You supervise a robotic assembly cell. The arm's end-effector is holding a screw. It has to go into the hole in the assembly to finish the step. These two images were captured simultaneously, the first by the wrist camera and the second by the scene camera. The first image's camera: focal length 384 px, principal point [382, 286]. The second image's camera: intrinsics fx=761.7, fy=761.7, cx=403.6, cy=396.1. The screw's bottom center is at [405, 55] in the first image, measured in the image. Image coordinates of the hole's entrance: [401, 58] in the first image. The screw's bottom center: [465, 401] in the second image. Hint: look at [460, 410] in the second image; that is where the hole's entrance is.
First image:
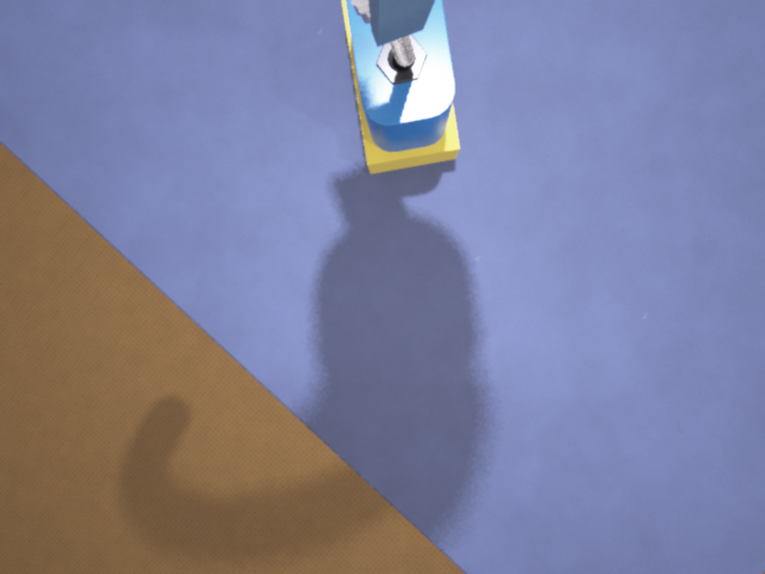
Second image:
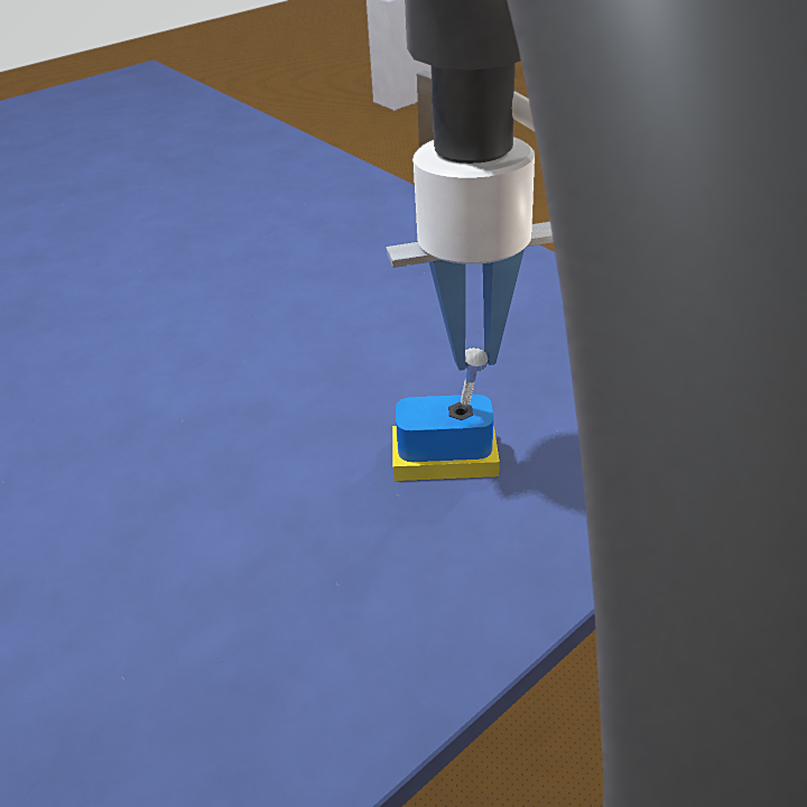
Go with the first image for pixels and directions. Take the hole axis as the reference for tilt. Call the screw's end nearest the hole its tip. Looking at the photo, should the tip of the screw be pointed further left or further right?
It should be pointed further left.

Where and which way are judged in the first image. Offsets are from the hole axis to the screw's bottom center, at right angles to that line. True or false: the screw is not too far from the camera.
True

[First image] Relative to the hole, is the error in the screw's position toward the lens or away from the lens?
Toward the lens

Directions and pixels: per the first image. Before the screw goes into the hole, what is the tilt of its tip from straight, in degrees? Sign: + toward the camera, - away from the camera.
-8°
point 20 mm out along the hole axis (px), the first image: [400, 26]
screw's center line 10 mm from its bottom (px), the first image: [402, 44]
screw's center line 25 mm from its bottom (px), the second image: [470, 380]
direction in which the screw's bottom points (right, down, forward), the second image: [-0.09, 0.66, 0.75]
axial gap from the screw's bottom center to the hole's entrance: 7.9 mm
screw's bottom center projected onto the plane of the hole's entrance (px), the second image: [465, 409]
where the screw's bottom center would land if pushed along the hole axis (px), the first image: [405, 66]

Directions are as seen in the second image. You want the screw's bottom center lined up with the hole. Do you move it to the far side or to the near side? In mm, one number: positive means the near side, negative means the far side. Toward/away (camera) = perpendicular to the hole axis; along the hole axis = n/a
1.5
